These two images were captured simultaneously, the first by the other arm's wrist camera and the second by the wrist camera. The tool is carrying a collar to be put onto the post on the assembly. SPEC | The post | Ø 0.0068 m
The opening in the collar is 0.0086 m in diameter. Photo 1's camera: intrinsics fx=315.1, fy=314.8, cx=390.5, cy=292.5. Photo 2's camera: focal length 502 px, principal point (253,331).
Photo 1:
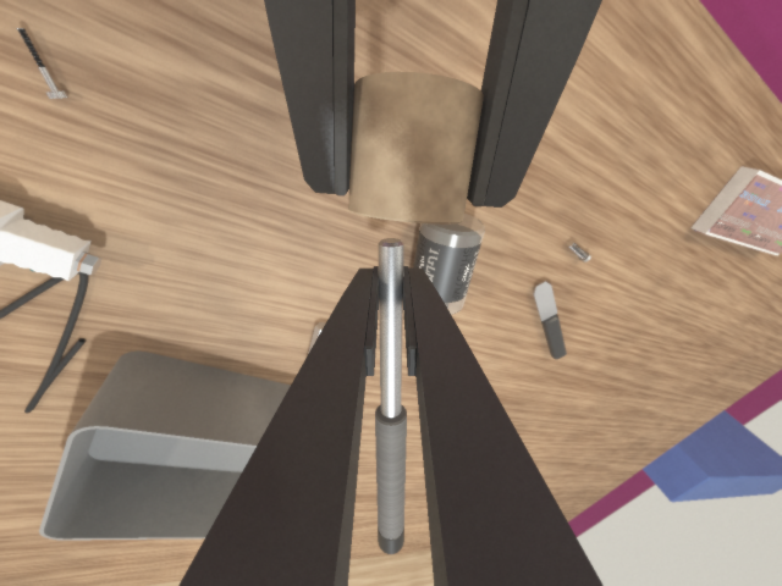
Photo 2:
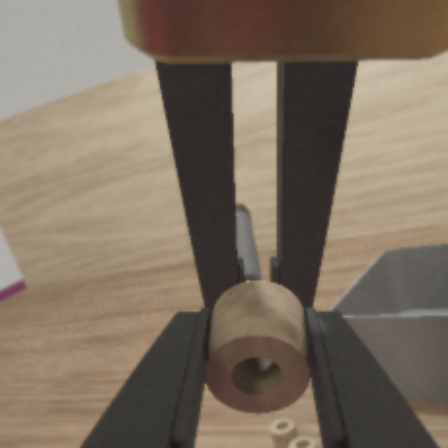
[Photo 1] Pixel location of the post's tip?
(391,240)
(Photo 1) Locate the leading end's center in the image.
(405,215)
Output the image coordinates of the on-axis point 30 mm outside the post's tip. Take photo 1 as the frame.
(391,108)
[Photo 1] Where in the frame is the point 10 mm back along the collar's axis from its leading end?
(412,145)
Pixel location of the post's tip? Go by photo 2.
(263,401)
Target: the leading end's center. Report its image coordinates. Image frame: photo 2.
(258,318)
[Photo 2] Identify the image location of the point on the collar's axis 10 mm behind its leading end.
(257,352)
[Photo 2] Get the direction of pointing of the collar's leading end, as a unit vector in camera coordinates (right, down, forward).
[0.02, -0.61, 0.79]
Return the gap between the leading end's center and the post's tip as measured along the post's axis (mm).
12
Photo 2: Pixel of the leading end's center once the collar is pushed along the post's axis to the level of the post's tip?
(253,289)
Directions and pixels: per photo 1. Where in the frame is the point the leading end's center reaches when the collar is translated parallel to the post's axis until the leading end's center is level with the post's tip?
(404,284)
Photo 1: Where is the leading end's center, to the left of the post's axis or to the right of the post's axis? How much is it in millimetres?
3 mm right
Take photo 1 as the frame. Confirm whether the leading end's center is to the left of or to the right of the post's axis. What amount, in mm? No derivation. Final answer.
3 mm right
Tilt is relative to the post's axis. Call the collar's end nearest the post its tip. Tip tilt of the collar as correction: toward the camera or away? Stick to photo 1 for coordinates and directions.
As correction, the tip should be tilted 4° away from the camera.
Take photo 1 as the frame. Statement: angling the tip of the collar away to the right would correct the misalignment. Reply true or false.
true
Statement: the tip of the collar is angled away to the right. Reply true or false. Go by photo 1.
false
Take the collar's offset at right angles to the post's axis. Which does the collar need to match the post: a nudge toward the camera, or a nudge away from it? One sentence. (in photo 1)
It needs a nudge away from the camera.
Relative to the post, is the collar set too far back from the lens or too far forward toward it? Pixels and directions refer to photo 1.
Too far forward toward the lens, 31 mm.
